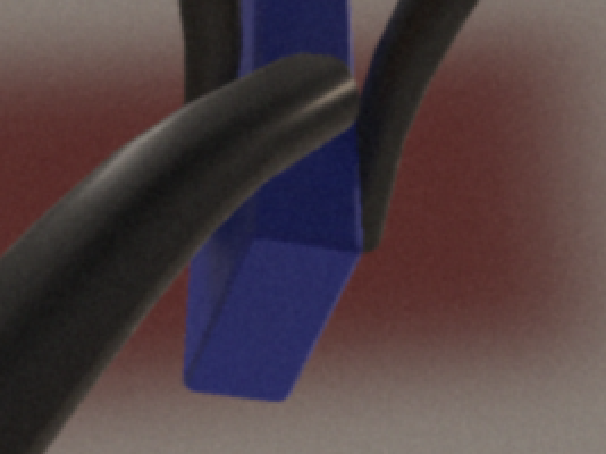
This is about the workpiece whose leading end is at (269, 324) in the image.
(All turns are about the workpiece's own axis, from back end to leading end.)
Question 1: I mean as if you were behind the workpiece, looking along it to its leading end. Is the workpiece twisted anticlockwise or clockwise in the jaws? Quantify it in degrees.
anticlockwise, 6°
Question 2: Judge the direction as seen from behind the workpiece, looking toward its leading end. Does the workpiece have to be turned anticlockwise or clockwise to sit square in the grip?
clockwise
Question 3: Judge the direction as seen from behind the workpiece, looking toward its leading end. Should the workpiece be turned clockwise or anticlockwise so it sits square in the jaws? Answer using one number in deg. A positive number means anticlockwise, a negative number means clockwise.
-6
